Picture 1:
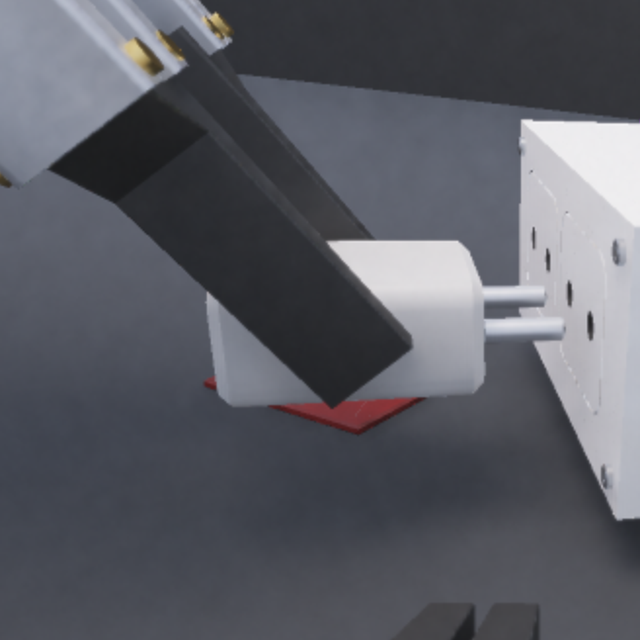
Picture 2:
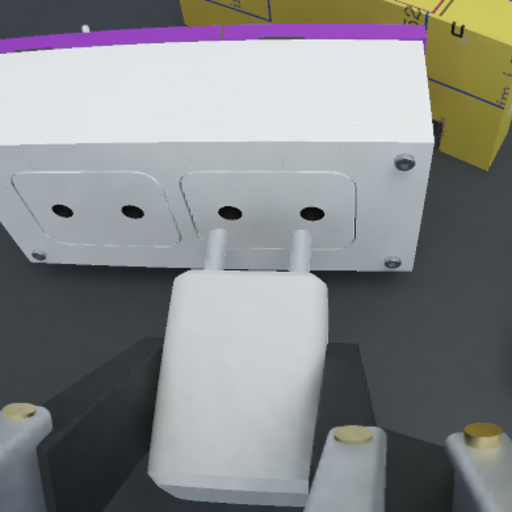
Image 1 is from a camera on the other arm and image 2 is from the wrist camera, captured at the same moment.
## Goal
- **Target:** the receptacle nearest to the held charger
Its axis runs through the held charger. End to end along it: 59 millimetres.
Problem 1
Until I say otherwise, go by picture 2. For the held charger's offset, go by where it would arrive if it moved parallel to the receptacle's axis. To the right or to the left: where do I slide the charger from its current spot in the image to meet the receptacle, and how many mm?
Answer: To the right, 2.1 mm

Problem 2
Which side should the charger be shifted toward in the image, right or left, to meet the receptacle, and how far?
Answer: Right, 2.1 mm

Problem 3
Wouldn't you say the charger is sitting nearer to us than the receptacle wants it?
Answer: No

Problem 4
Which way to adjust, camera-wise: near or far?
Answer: Near.

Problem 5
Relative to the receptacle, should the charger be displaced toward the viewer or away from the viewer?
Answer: Toward the viewer
